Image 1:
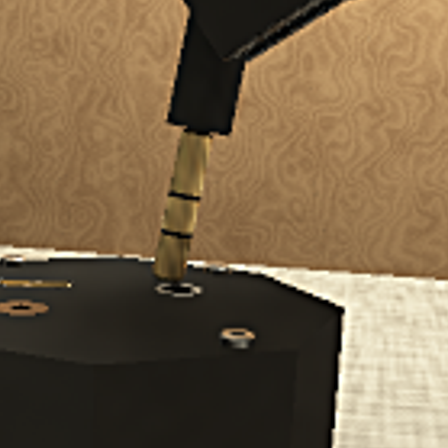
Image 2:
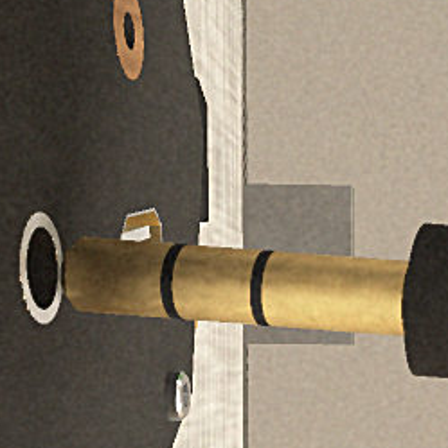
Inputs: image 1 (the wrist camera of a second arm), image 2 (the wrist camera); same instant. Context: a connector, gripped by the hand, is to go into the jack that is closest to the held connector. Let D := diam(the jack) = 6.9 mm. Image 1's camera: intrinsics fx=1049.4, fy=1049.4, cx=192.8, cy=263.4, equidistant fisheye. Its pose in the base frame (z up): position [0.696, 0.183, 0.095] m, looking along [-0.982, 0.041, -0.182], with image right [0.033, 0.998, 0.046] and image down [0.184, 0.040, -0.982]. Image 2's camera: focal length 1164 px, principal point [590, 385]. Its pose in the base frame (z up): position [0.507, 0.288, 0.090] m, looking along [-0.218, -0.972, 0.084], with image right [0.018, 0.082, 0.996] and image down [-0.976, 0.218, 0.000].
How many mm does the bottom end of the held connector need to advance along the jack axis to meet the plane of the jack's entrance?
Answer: 1.7 mm
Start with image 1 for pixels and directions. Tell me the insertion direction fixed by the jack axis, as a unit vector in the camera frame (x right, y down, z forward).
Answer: [-0.05, 0.98, 0.18]
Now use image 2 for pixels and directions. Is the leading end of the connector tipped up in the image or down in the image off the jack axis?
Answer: Up
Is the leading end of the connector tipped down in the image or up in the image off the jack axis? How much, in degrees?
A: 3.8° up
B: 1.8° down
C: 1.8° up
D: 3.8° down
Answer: A
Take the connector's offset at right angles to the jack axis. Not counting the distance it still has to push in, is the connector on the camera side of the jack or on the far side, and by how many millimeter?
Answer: On the far side, 2.4 mm.
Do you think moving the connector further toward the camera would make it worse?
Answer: No
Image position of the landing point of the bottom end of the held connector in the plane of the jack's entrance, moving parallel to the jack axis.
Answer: [53, 273]
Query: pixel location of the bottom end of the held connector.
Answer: [73, 273]
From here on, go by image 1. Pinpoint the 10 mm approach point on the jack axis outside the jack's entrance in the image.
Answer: [181, 239]
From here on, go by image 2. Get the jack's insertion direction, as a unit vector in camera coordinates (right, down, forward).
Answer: [-1.00, 0.00, -0.08]
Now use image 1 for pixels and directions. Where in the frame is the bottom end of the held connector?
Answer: [167, 280]
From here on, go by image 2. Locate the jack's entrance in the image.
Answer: [42, 268]
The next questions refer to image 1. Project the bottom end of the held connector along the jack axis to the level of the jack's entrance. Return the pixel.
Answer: [166, 288]
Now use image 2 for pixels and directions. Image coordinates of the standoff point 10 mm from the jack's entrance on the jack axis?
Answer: [166, 269]
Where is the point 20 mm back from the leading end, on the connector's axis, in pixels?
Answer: [304, 291]
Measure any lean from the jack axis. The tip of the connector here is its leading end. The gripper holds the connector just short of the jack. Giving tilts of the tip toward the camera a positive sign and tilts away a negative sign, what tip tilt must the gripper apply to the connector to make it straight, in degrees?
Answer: +8.7°
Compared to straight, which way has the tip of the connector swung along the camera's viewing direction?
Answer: Away from the camera
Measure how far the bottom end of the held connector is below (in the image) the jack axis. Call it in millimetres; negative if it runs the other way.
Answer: +0.4
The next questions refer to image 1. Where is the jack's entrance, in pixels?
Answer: [178, 289]
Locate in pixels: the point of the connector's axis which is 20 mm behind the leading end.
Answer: [187, 180]
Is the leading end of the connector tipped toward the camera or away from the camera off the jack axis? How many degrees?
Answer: 2.9° toward
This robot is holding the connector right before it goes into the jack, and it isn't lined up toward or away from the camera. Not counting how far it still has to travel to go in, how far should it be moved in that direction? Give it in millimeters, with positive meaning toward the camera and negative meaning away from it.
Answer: +0.7 mm
